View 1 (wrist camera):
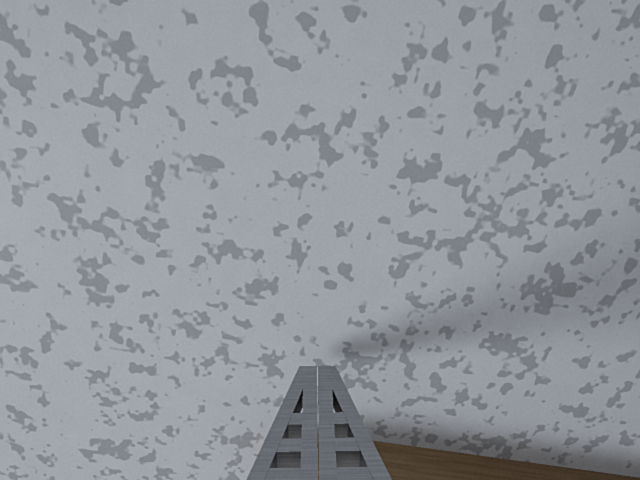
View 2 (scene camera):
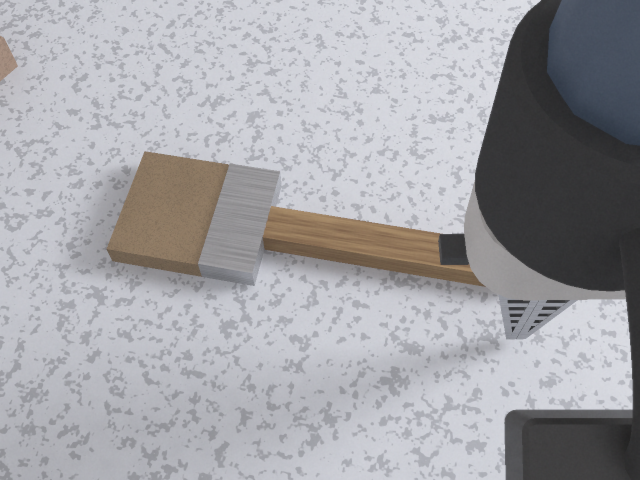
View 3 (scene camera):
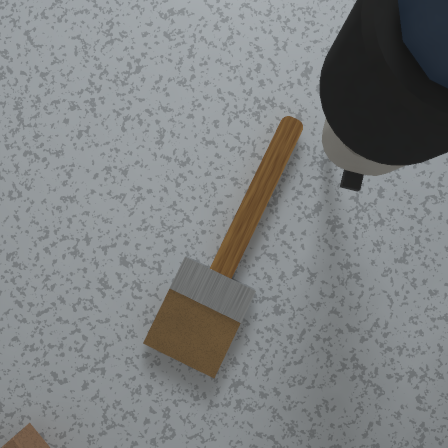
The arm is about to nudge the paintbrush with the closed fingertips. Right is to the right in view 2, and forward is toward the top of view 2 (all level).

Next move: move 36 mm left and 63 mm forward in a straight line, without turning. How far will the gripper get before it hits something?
About 30 mm
